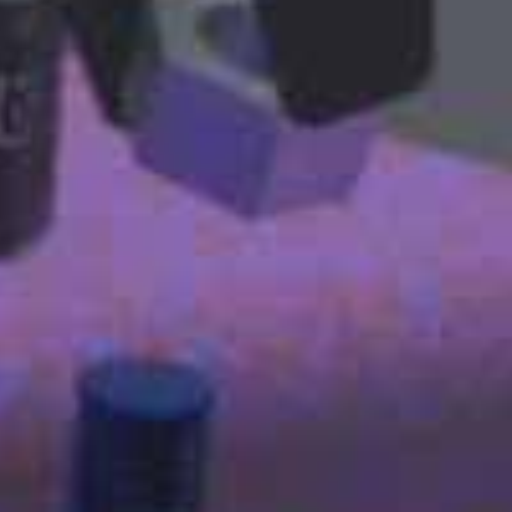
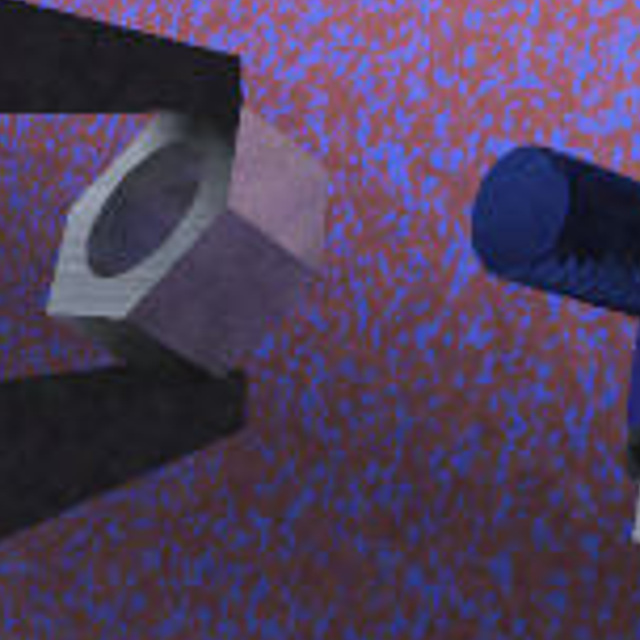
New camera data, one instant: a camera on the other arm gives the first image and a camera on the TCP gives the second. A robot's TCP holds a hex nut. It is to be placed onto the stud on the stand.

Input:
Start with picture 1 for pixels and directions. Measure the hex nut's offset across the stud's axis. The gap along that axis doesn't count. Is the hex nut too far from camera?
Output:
Yes
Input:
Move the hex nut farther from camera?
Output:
No
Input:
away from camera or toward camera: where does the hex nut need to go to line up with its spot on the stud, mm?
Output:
toward camera, 16.5 mm
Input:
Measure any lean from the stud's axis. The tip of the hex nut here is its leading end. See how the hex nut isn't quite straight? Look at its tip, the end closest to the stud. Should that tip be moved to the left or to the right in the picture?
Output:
Right
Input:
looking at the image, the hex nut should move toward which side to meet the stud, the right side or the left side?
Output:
the left side
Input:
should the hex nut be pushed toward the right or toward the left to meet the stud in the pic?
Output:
toward the left
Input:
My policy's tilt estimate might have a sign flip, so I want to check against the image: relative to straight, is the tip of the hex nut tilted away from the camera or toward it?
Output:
The tip is tilted away from the camera.
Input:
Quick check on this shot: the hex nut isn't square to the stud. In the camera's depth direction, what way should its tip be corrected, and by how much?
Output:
Toward the camera, 14.6°
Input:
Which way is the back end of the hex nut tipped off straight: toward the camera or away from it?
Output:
The back end is tipped toward the camera.
